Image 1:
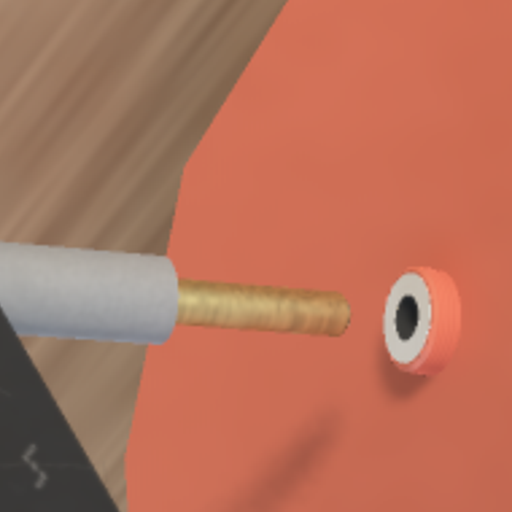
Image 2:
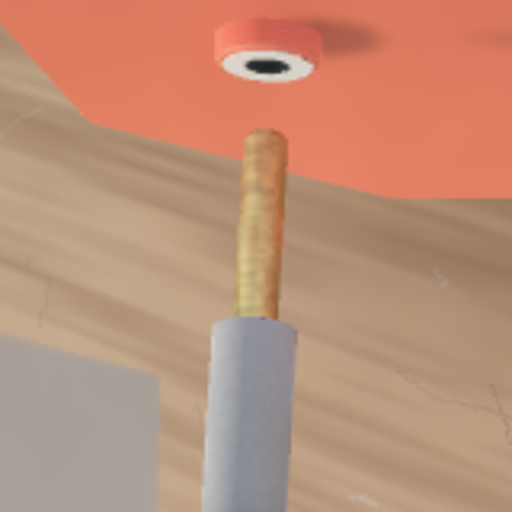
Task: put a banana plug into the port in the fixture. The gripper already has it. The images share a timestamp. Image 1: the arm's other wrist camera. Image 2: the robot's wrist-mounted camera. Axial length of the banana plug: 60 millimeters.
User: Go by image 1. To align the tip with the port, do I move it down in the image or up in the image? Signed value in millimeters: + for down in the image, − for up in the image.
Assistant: -0.8
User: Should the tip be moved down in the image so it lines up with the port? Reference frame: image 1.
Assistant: no
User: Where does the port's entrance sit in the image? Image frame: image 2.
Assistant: (267,66)
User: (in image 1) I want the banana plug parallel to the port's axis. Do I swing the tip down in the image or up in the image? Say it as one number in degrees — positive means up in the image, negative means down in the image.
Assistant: -5
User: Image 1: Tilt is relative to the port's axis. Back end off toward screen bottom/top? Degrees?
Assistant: Toward screen bottom, 5°
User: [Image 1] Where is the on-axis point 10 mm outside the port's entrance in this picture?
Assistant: (308,299)
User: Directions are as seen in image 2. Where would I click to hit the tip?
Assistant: (266,134)
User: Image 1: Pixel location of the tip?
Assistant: (343,314)
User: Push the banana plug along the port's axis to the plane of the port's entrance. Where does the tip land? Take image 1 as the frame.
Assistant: (406,326)
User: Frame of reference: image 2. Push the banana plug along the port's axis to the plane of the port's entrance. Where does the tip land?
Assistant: (271,63)
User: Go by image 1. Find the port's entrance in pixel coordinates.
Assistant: (407,317)
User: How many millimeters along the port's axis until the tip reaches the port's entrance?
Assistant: 6.4 mm
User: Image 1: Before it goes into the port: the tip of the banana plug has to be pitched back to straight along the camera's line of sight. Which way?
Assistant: Toward the lens
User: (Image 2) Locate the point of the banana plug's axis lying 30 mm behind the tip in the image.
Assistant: (246,461)
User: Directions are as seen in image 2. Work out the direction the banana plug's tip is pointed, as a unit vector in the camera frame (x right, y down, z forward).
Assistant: [0.06, -0.99, 0.09]
